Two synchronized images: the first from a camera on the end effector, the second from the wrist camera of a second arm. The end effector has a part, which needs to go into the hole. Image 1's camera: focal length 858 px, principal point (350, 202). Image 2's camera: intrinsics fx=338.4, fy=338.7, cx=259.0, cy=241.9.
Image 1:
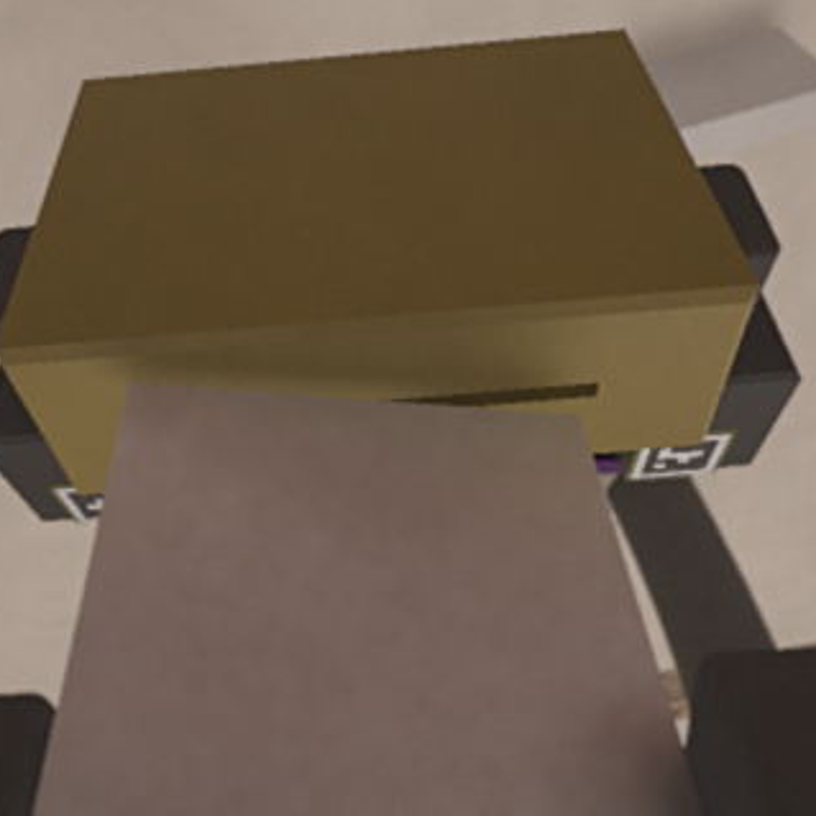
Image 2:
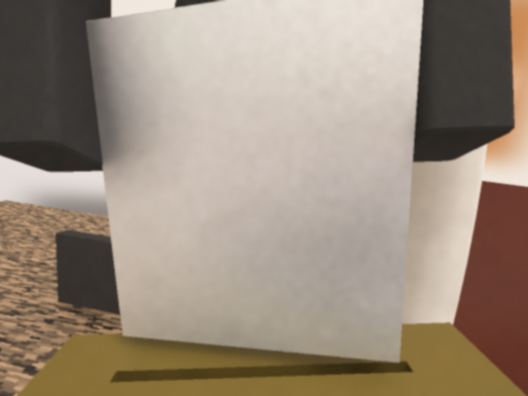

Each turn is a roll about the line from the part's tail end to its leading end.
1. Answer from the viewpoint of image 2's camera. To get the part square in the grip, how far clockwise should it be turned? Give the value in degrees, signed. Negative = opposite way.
-11.3
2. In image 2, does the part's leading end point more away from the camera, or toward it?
away
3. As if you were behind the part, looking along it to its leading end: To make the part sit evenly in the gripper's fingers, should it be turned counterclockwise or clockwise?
counterclockwise
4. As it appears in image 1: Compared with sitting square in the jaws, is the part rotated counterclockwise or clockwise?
clockwise
